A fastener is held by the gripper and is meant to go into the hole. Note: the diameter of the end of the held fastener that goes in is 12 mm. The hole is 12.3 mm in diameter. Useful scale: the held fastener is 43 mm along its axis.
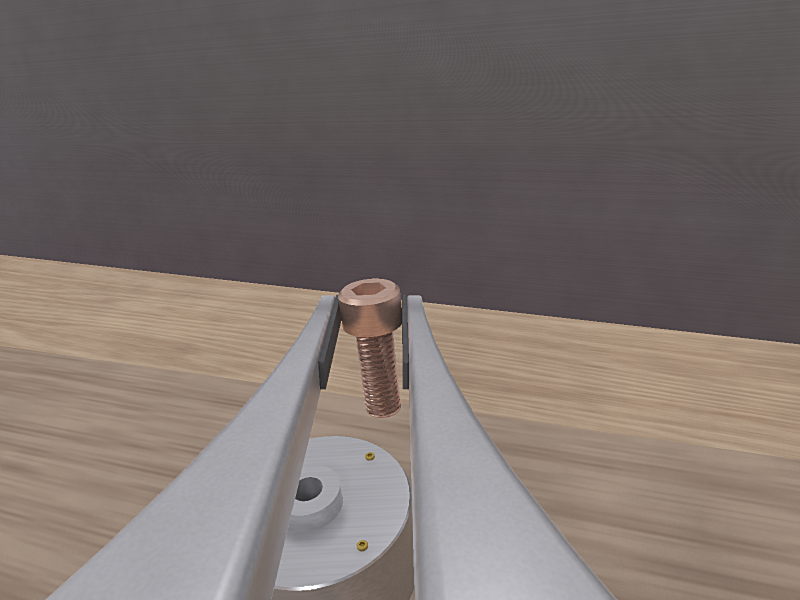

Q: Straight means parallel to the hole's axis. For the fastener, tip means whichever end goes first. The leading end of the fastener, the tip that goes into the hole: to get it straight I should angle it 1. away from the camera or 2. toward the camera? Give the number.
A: 1
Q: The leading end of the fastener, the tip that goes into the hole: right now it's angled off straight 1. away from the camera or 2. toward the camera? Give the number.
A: 2
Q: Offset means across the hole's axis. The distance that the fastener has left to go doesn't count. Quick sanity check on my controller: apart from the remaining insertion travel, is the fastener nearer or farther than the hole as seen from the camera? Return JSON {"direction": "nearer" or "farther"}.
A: {"direction": "nearer"}
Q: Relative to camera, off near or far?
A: Near
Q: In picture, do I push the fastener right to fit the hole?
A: No
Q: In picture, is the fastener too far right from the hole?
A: Yes
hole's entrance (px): (307, 488)
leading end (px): (383, 408)
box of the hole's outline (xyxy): [291, 477, 322, 501]
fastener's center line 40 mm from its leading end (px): (369, 297)
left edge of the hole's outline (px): (291, 492)
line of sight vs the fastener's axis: 56.0°
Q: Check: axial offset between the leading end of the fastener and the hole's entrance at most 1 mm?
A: no
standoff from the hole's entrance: 45.3 mm
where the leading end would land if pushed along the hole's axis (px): (396, 505)
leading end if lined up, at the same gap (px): (285, 395)
